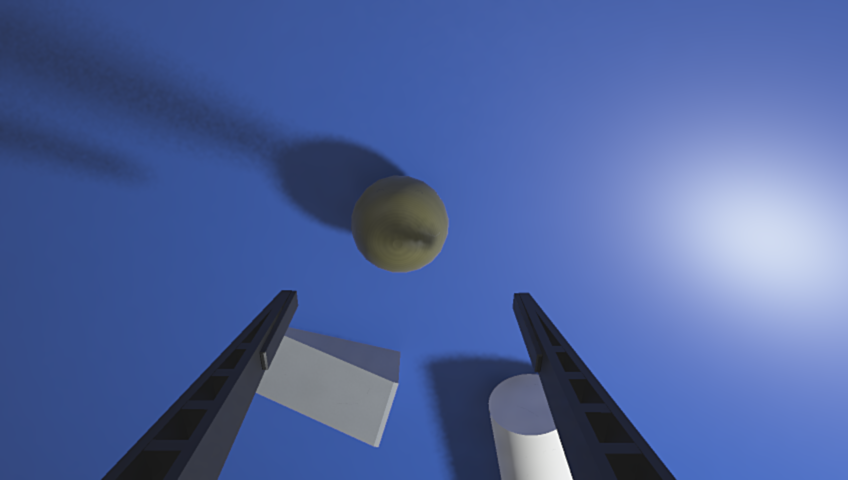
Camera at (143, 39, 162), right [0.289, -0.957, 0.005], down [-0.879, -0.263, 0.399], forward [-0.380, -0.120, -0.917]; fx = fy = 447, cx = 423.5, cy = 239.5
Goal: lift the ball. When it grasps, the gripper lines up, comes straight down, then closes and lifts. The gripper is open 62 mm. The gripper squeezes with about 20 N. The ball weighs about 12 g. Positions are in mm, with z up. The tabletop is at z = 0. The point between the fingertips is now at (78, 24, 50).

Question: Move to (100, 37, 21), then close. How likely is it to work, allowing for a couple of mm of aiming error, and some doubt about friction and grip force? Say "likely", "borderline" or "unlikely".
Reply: unlikely
